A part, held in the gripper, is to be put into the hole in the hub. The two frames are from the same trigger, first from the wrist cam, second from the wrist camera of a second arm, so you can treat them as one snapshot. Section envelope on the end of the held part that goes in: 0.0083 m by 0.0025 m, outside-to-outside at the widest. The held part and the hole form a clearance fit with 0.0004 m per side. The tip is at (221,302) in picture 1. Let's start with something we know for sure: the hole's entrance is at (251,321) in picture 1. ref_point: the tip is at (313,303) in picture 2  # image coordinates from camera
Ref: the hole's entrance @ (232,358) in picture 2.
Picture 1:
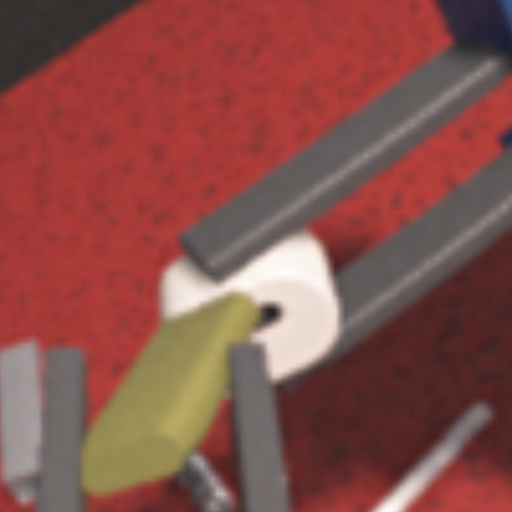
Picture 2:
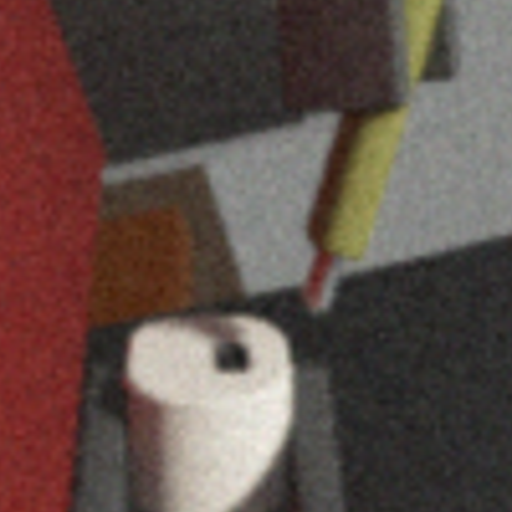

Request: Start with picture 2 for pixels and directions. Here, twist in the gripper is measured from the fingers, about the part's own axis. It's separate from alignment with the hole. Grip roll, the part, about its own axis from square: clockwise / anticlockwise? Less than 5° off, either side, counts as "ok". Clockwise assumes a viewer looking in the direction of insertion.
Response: Anticlockwise
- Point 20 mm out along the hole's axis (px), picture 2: (230,198)
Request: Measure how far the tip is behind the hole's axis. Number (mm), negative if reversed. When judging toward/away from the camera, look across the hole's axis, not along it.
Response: 1
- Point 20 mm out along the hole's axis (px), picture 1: (264,403)
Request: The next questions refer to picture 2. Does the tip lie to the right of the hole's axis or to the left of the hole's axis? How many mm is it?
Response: 10 mm right
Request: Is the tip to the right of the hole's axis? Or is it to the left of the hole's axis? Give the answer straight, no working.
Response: Right
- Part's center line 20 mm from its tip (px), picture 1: (188,359)
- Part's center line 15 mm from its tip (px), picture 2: (351,184)
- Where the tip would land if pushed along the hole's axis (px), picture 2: (313,353)
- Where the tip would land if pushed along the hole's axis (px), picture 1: (218,278)
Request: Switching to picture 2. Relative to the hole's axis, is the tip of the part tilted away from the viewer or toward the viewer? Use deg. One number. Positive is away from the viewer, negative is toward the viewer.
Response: -10
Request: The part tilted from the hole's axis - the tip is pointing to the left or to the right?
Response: Left
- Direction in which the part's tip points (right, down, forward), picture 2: [-0.29, 0.95, -0.10]
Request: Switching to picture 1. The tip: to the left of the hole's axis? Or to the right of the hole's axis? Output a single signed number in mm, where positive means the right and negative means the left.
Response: -4
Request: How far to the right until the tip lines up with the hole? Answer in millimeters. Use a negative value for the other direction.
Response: 4
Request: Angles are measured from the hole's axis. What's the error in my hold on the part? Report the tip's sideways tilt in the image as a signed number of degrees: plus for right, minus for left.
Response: 14°
